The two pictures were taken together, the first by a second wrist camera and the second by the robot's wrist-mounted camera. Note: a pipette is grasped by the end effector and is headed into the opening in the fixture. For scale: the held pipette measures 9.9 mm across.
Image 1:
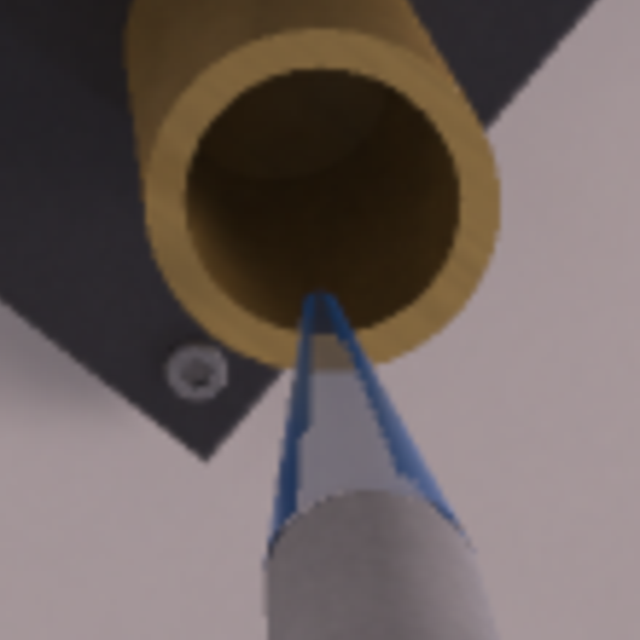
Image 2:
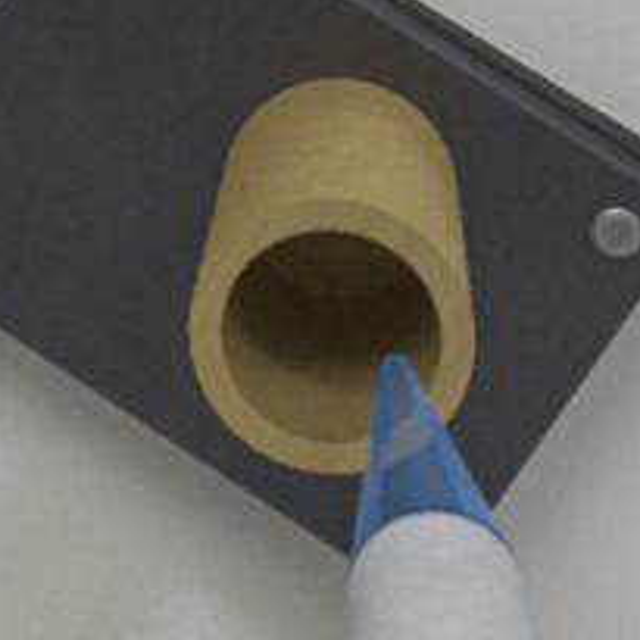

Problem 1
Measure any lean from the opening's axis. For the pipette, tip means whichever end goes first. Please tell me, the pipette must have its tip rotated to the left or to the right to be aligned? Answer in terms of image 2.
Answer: To the right.
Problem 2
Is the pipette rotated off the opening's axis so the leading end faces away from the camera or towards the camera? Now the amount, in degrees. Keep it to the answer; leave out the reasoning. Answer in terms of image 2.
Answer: Towards, 1°
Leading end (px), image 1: (320, 307)
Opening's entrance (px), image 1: (322, 201)
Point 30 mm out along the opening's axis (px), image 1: (385, 381)
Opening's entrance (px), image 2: (330, 336)
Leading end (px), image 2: (395, 367)
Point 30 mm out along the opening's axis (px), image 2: (320, 507)
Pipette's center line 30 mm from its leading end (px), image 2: (430, 565)
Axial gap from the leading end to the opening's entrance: 5.4 mm
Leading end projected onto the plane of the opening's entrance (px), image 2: (394, 340)
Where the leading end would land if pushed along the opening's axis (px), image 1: (311, 277)
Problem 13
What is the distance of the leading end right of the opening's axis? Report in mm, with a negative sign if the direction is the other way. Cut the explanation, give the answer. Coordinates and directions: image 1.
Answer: -2.0
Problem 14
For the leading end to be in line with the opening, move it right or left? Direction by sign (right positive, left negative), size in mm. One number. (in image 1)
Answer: 2.0
